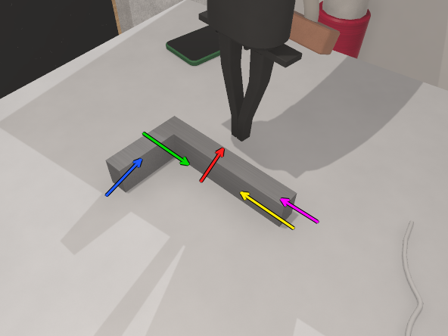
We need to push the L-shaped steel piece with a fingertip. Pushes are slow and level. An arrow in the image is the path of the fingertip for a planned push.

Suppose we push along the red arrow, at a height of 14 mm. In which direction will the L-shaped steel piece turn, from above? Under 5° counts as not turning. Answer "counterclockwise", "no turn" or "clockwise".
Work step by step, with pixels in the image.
The push goes from [201, 181] to [222, 149].
In the image, it goes mostly up.
The center of mass is at [198, 164].
The push's line passes right of the center of mass.
Pushing up, right of the center of mass, turns it counterclockwise.
Answer: counterclockwise
